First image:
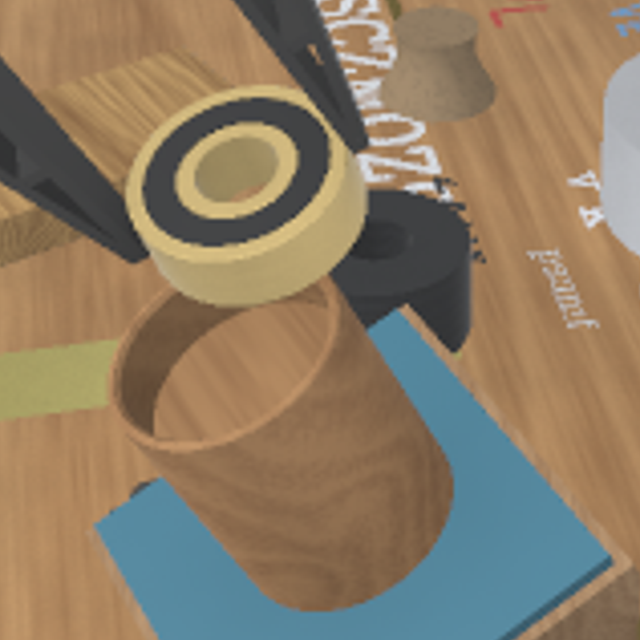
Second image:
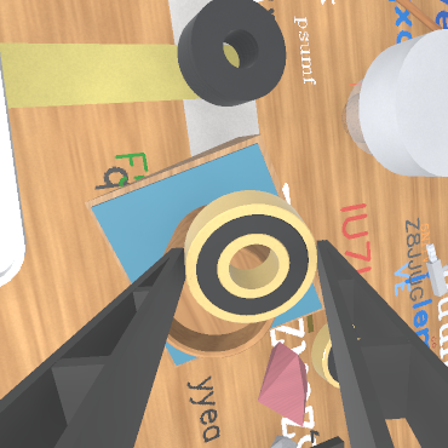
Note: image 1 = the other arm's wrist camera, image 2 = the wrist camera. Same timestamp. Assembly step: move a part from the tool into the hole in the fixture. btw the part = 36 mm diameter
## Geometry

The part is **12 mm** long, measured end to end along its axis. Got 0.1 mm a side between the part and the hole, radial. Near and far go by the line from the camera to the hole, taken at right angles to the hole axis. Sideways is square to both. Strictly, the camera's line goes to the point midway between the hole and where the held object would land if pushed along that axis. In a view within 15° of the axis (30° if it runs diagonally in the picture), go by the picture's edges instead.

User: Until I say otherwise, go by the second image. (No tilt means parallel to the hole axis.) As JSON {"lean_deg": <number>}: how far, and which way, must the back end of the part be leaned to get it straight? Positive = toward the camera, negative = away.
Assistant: {"lean_deg": 6}
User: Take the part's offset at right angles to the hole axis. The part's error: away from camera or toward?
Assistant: Toward the camera.
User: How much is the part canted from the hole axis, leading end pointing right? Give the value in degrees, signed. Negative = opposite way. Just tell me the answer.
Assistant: -8
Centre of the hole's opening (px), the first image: (221, 344)
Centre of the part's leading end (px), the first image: (259, 216)
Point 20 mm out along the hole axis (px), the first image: (160, 262)
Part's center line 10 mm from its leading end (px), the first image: (239, 176)
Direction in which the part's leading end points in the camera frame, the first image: [0.15, 0.56, 0.82]
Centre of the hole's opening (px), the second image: (214, 302)
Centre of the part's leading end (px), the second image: (247, 248)
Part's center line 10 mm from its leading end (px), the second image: (253, 264)
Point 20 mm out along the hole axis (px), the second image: (210, 335)
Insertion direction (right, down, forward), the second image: [-0.13, -0.28, 0.95]
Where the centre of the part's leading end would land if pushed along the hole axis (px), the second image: (247, 243)
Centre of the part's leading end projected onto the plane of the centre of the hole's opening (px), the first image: (273, 237)
